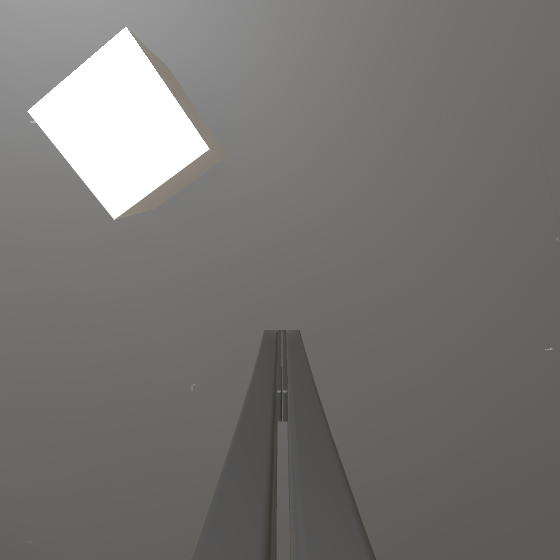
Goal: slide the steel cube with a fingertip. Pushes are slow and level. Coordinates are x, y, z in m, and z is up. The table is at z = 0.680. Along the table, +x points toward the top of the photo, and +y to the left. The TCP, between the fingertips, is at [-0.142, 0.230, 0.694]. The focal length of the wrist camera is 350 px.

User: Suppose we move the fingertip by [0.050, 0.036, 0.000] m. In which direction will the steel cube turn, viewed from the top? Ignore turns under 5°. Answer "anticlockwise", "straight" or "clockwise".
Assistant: clockwise

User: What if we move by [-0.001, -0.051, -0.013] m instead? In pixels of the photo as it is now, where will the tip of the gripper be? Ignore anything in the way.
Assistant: [438, 326]
